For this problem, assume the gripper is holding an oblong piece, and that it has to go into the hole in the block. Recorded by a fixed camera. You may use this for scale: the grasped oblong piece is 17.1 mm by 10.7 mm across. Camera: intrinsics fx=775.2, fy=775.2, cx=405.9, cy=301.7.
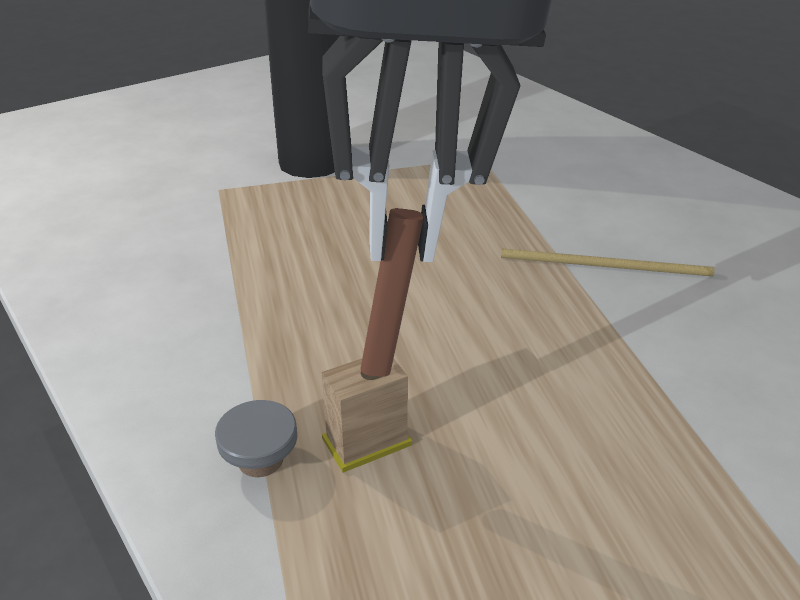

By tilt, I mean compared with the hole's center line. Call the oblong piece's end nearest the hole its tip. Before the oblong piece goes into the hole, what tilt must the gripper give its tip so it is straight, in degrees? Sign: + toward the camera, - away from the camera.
-3°

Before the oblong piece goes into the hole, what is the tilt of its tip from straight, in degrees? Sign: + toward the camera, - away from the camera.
+3°

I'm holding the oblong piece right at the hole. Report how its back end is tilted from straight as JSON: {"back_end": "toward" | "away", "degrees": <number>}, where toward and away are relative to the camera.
{"back_end": "away", "degrees": 3}

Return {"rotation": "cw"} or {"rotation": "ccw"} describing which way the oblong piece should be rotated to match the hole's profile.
{"rotation": "ccw"}

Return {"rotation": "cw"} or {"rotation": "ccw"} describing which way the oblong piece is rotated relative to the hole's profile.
{"rotation": "cw"}

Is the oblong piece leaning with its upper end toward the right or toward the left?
Its upper end is leaning toward the right.

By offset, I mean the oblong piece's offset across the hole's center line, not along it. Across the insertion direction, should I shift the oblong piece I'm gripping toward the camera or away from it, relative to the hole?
I should shift it away from the camera.
